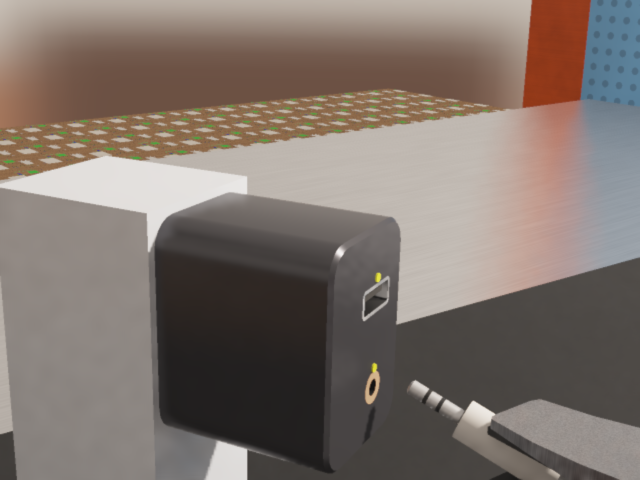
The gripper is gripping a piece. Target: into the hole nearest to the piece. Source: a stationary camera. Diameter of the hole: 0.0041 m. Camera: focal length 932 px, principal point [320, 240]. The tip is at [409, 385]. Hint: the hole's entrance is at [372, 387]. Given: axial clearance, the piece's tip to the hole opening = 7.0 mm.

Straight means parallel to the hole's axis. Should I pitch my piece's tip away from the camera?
Yes.
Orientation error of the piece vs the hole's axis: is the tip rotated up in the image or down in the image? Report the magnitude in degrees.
up, 18 degrees
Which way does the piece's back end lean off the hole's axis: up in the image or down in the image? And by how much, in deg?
down, 18 degrees
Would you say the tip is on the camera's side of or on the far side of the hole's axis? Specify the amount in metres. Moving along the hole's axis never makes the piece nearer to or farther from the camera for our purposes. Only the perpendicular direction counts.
far side, 0.0047 m
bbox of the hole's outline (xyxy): [368, 378, 375, 396]
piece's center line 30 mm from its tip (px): [526, 458]
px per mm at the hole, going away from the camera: 1.6
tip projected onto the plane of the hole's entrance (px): [381, 379]
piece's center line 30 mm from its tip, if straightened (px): [539, 416]
